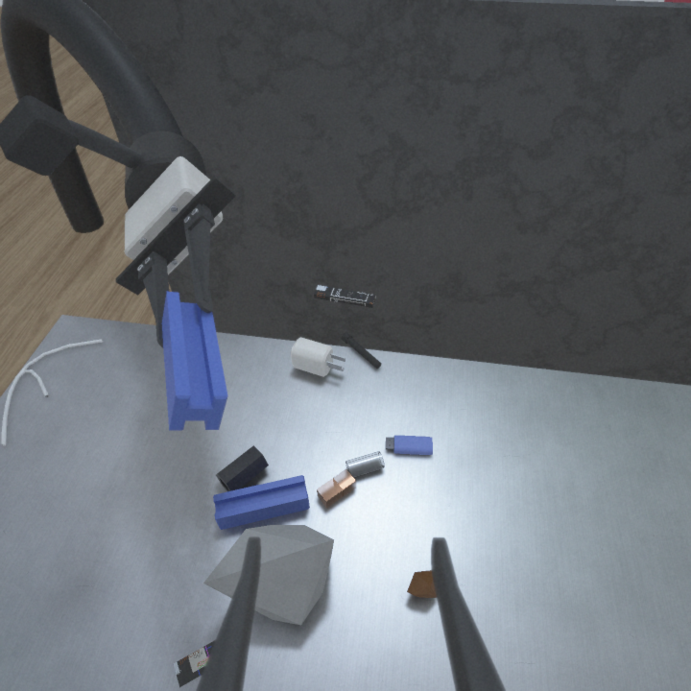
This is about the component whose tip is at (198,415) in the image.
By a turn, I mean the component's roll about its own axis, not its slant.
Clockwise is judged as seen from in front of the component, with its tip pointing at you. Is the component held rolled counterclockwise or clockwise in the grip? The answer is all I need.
counterclockwise
